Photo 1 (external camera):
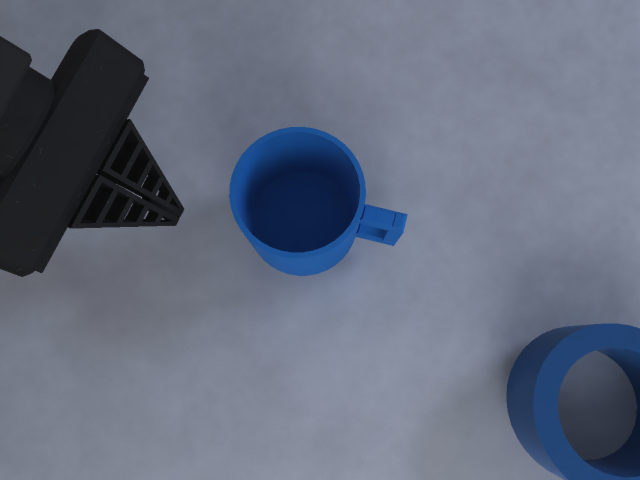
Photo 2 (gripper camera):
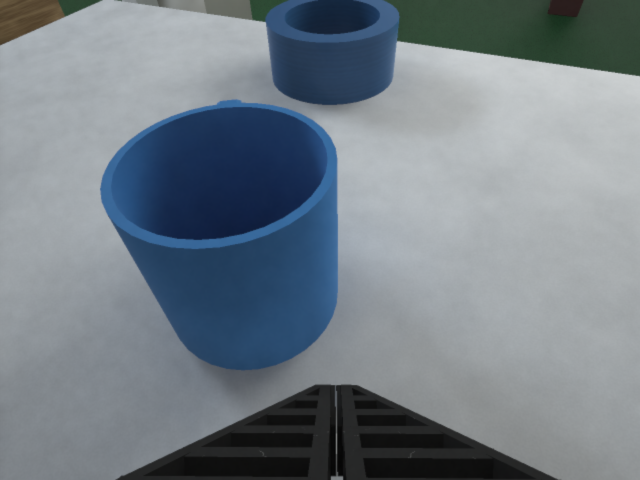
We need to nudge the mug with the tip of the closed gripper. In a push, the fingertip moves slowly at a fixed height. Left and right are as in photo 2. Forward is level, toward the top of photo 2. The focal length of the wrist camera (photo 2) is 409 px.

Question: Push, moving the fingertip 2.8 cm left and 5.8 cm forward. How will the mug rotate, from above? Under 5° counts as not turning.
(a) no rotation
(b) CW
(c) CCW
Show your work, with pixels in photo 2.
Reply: The push goes from (336, 405) to (262, 257).
In photo 2, it goes mostly up.
The center of mass is at (243, 238). Projected to the push's height, it's at (239, 220).
The push's line passes through the center of mass.
Pushing up, through the center of mass, slides it with almost no turn.
Answer: a

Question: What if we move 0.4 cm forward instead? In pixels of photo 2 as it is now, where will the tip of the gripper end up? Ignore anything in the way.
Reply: (335, 392)

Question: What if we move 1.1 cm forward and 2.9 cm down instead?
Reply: (335, 404)

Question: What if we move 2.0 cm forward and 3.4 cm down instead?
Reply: (335, 386)

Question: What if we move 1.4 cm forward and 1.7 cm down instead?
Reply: (335, 384)

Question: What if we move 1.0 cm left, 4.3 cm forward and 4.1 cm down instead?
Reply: (312, 343)

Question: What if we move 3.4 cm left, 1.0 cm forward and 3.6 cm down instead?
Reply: (246, 415)

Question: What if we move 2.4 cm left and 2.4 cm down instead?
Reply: (267, 433)
